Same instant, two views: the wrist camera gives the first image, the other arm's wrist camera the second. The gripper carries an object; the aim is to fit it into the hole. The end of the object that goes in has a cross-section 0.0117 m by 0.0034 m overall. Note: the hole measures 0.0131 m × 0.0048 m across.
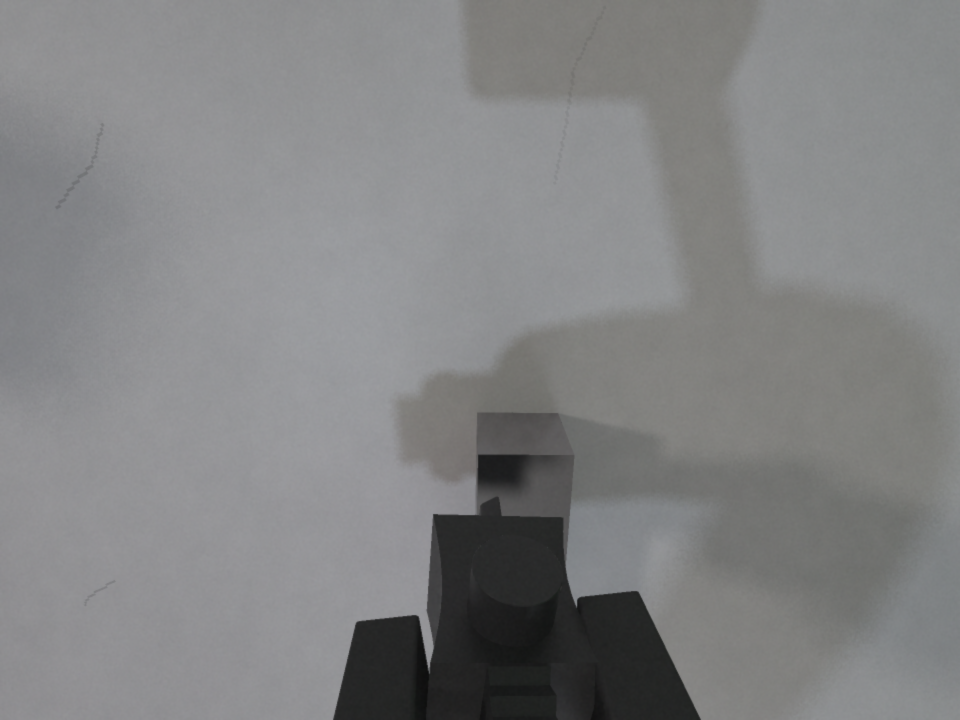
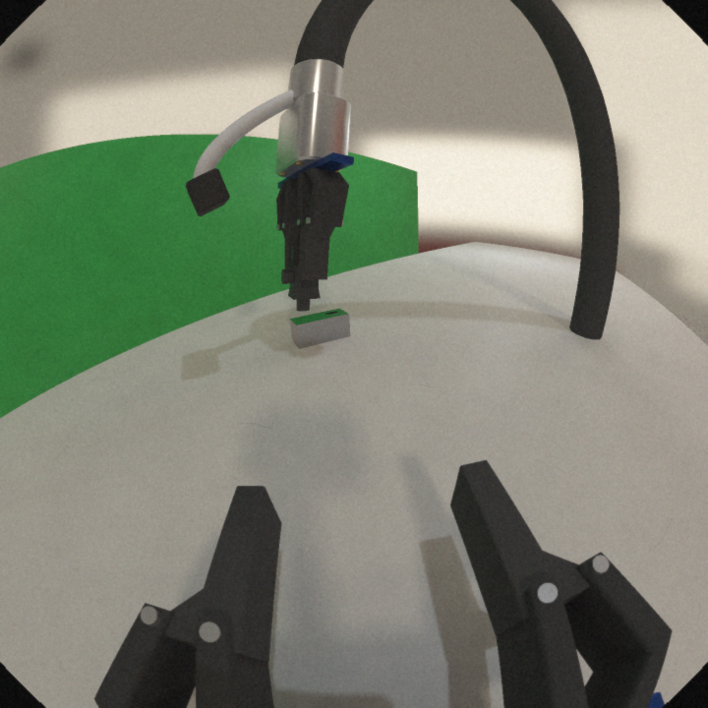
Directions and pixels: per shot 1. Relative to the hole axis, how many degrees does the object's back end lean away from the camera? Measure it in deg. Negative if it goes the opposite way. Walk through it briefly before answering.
Leading end at (487, 519)
30 mm back along its center line: (503, 669)
If it were straight, that would be at (493, 648)
The difference has a component of 23.2 px away from the camera
At about 5.68 px/mm, that's 23.2 / 5.68 = 4.1 mm
Its back end leans asin(4.1 / 30) = 8° that way, so its leading end points toward the camera
Answer: 8
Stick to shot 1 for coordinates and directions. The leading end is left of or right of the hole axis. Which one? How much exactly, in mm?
left, 6.5 mm
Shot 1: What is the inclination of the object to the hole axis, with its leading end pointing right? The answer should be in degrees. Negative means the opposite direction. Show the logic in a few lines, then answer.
Leading end at (487, 519)
30 mm back along its center line: (503, 669)
If it were straight, that would be at (493, 648)
The difference has a component of 8.2 px right
At about 7.25 px/mm, that's 8.2 / 7.25 = 1.1 mm
Its back end leans asin(1.1 / 30) = 2° that way, so its leading end points left
Answer: -2
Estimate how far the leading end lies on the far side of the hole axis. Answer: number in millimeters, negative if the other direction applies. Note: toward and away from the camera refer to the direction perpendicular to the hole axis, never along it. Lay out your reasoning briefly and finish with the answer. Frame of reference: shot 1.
Shot 1: leading end at (487, 519), hole at (527, 602)
Shot 2: leading end at (303, 310), hole at (331, 312)
Let g be the gap along the axis, d the offset away from shot 1's camera, and s the offset to the right in shot 1
s ≈ -6.5 mm
In shot 1 it looks -15.1 mm out along the axis: 0.68 g + 0.74 d + 0.03 s = -15.1
In shot 2 it looks 3.7 mm out along the axis: 0.95 g + 0.15 d + 0.27 s = 3.7
Solving: g = 10.4 mm, d = -29.7 mm
Answer: -29.7
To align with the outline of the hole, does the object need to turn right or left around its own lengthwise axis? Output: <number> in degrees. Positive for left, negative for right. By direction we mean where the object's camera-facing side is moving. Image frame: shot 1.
4
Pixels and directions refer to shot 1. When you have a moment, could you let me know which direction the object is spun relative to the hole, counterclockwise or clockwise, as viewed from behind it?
Clockwise
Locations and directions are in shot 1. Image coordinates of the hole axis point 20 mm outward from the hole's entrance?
(537, 680)
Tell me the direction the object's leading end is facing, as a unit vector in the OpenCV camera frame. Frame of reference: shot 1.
[-0.07, -0.43, 0.90]
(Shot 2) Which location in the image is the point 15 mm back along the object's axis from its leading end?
(303, 292)
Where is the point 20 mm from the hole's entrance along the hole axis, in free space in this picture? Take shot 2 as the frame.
(330, 291)
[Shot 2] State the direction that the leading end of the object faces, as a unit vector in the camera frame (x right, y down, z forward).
[-0.05, 0.94, 0.35]
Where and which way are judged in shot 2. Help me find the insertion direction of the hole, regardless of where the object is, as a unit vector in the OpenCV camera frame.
[0.04, 0.89, 0.45]
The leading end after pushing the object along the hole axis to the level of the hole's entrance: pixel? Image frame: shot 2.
(304, 322)
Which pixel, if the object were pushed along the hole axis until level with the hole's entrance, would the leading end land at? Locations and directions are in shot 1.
(485, 489)
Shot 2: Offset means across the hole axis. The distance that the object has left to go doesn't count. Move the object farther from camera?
Yes
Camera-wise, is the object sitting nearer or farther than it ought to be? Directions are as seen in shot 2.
nearer
